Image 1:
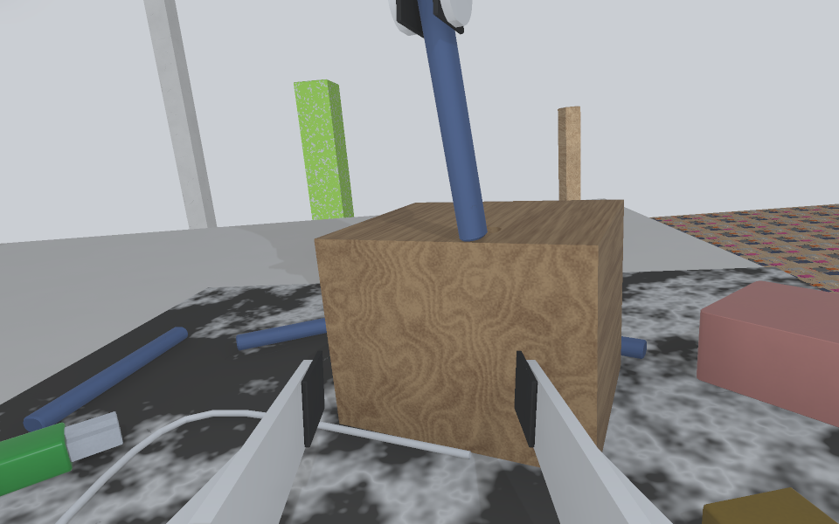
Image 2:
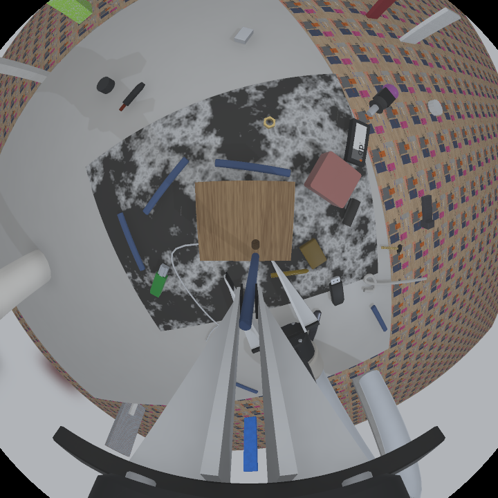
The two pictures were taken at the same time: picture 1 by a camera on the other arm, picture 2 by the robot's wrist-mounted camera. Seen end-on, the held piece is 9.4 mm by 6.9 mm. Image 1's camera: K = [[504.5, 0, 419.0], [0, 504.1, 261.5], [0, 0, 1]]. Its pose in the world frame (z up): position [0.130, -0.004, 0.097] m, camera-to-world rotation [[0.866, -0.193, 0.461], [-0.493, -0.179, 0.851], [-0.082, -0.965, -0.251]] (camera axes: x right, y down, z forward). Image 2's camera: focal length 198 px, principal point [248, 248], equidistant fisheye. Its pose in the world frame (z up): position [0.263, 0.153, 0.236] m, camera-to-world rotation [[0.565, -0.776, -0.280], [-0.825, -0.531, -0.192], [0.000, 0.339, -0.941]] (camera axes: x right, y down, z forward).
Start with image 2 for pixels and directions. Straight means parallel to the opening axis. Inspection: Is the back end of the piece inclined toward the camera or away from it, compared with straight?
The back end is inclined 3° away from the camera.
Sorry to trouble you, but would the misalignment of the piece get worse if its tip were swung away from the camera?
No
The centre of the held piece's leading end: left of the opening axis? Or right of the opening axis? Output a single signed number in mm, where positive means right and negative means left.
-1
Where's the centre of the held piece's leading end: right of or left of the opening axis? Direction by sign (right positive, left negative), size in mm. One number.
-1
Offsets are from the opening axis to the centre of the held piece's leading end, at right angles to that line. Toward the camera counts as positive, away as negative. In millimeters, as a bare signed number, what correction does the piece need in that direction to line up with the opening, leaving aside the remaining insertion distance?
12
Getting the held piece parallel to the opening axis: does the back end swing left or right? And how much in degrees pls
right, 6°
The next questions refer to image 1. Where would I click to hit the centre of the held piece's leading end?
[473, 237]
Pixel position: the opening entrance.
[487, 230]
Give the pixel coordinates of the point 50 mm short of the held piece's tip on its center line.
[441, 47]
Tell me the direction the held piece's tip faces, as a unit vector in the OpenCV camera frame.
[0.19, 0.95, 0.26]
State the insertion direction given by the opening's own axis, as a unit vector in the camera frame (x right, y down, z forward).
[0.08, 0.96, 0.25]
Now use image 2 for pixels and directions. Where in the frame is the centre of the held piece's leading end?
[255, 257]
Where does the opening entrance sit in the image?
[255, 244]
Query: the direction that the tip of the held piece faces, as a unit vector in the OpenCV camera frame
[0.09, -0.39, 0.92]
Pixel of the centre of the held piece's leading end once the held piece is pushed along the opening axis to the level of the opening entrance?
[255, 256]
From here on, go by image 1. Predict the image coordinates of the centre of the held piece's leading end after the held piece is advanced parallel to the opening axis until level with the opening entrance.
[474, 239]
